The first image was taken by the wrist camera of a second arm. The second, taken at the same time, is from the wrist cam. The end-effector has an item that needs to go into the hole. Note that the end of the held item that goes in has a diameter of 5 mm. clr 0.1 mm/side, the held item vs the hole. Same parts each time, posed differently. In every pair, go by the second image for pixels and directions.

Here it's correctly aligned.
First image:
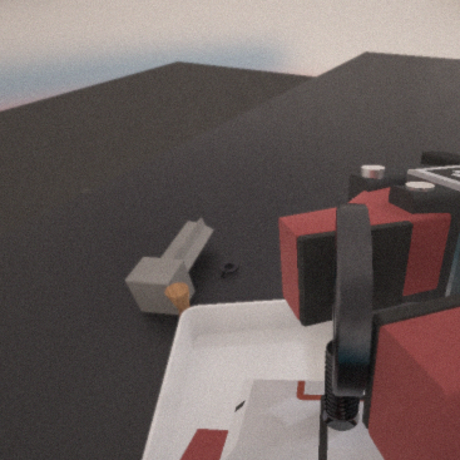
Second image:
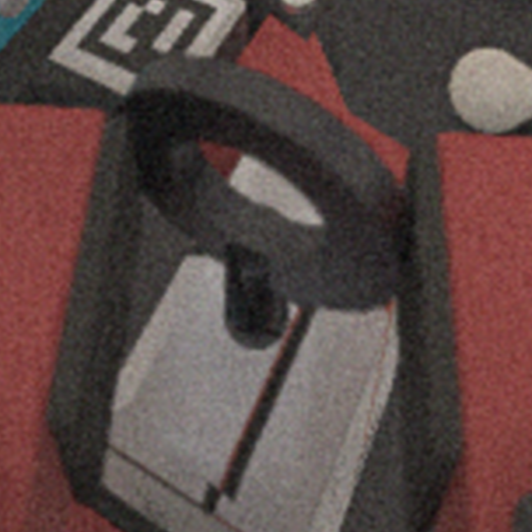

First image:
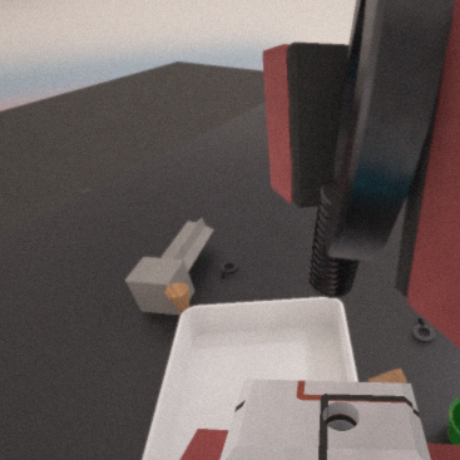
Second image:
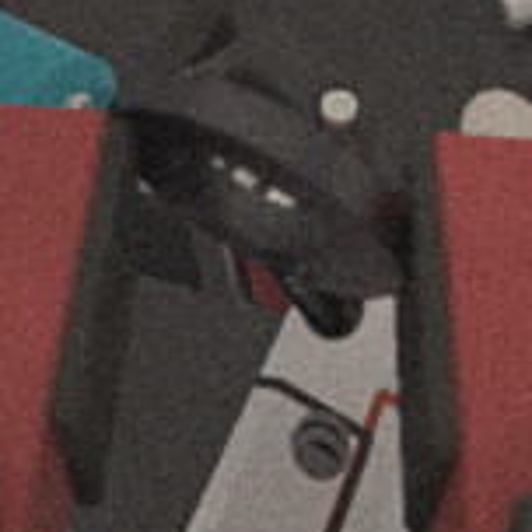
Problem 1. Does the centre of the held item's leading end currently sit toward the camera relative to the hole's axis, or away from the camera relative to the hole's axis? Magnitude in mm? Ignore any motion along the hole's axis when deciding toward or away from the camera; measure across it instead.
away, 2 mm
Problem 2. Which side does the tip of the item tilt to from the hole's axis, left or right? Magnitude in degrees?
right, 20°
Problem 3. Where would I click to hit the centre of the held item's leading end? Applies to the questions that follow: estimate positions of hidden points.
(335, 308)
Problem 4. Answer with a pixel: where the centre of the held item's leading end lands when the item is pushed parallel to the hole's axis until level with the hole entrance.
(321, 415)
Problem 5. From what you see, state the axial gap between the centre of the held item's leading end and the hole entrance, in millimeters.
22 mm

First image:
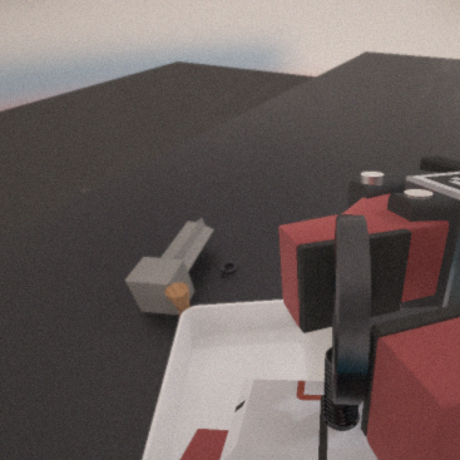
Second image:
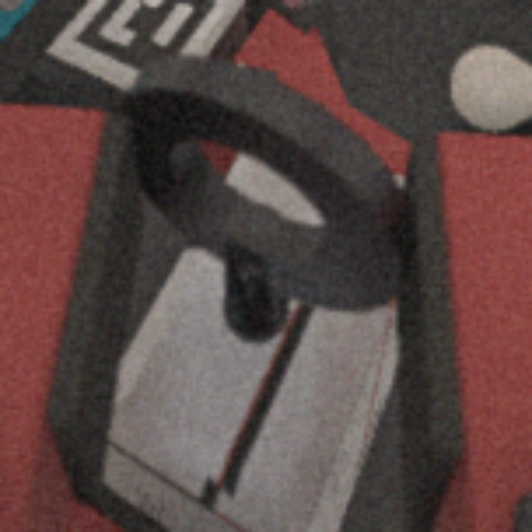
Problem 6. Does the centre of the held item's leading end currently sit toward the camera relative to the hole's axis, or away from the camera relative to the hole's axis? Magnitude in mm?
0 mm
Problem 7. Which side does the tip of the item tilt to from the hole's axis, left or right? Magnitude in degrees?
0°
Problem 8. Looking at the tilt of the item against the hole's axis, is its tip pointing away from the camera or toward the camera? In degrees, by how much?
0°
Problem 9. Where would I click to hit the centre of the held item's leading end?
(256, 305)
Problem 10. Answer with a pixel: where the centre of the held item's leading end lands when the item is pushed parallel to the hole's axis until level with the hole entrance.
(256, 306)
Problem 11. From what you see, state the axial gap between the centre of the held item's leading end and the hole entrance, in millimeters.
0 mm

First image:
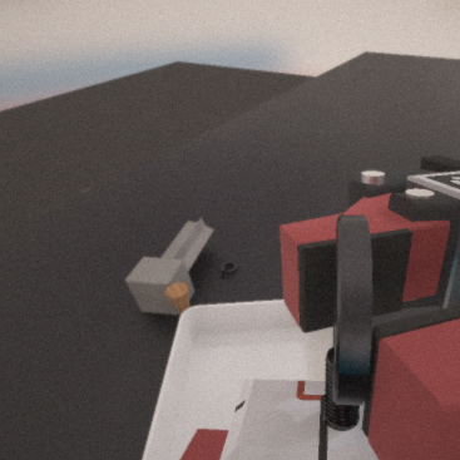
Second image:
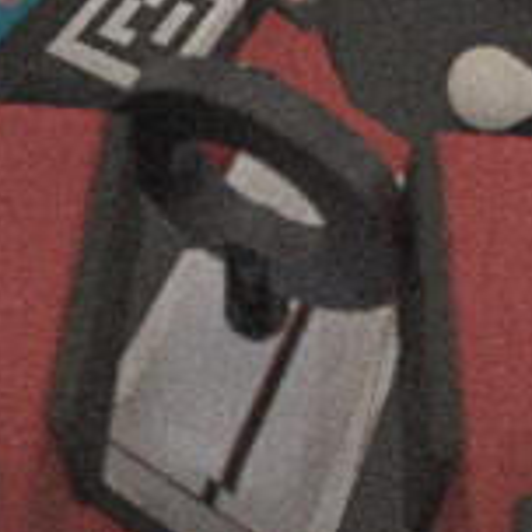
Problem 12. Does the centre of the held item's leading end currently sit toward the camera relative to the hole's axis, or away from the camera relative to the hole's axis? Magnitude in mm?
0 mm
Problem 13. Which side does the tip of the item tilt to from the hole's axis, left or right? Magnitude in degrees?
0°
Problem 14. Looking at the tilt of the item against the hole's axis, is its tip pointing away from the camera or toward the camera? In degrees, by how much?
0°
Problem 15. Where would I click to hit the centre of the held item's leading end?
(256, 305)
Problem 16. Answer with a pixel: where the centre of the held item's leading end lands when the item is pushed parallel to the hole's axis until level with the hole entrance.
(256, 306)
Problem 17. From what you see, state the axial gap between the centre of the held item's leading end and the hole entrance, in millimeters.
0 mm

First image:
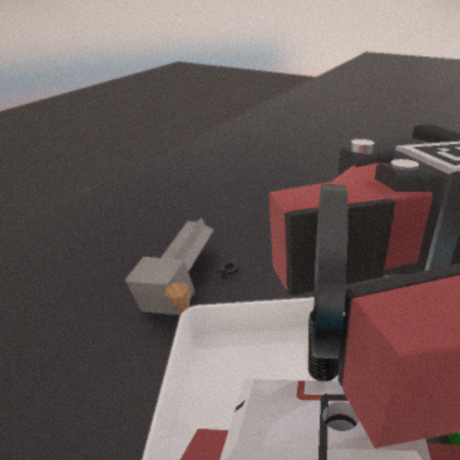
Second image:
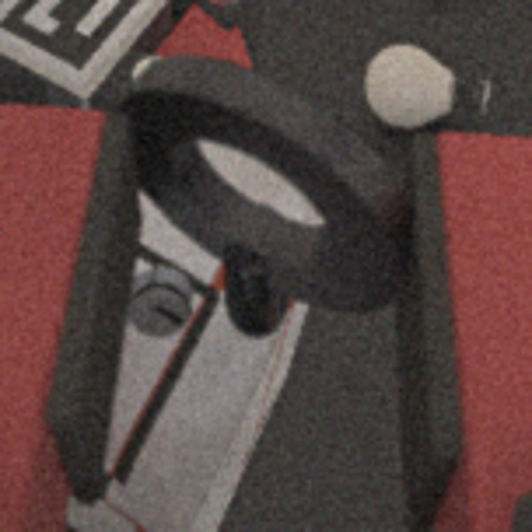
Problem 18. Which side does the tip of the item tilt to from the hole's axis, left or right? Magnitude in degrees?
right, 6°
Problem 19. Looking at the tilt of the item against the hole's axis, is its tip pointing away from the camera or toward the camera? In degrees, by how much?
0°
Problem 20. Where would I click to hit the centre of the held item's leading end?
(256, 305)
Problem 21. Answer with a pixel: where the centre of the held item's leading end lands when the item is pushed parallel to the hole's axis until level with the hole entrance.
(253, 316)
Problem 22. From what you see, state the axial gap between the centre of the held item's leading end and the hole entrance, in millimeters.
2 mm

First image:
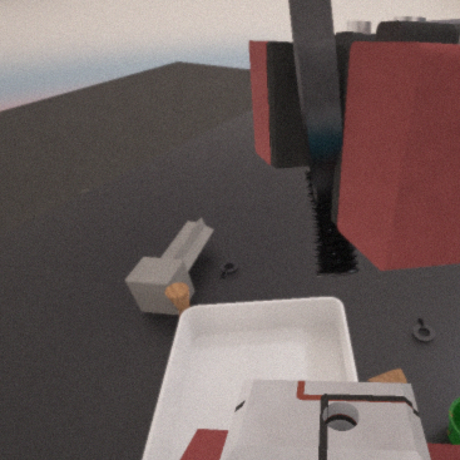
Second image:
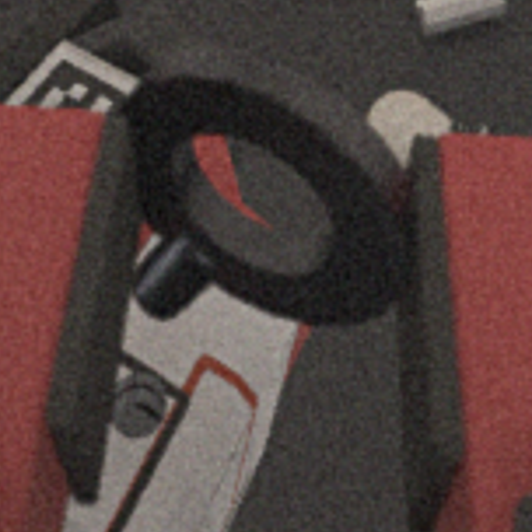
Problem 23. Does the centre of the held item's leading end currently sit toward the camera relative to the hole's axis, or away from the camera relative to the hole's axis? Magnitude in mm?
away, 1 mm
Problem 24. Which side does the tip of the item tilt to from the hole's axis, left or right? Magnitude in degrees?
left, 20°
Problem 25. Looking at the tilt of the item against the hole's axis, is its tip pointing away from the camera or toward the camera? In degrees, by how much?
away, 3°
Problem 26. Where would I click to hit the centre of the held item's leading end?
(160, 286)
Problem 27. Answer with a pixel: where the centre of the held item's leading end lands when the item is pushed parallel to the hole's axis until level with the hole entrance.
(152, 396)
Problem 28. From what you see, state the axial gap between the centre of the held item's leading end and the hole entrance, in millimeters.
22 mm
